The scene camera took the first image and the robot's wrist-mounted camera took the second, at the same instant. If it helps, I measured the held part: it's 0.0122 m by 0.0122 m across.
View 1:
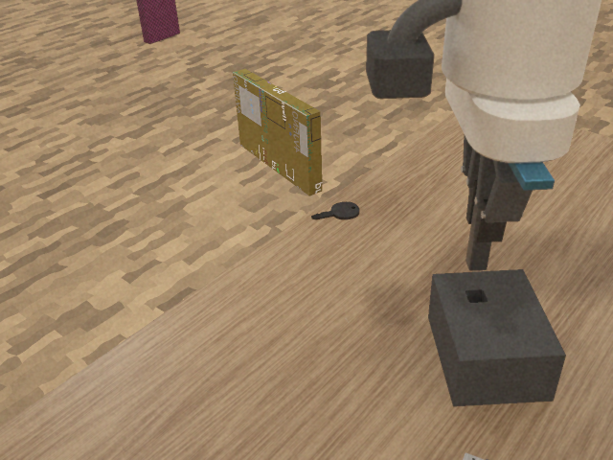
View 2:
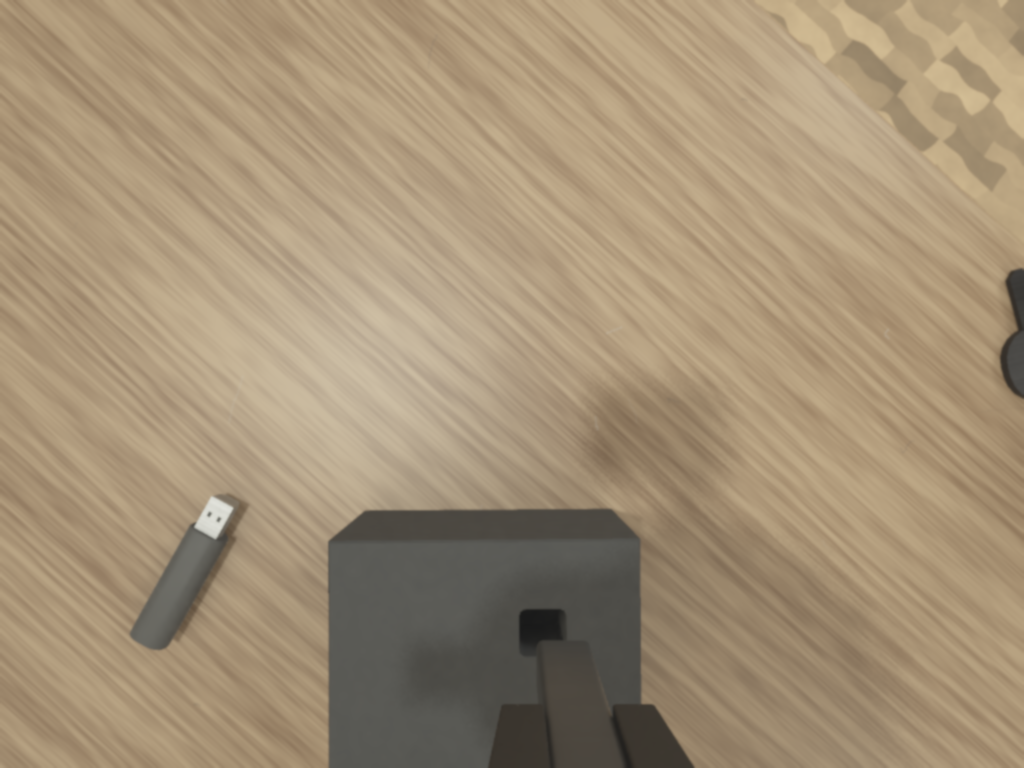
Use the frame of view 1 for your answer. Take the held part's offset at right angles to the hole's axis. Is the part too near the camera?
No
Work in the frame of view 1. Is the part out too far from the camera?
Yes
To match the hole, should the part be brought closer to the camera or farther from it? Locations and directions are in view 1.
Closer
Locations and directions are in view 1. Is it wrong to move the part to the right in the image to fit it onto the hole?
No
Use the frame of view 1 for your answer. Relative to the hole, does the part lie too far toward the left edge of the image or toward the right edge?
It lies too far toward the left edge.
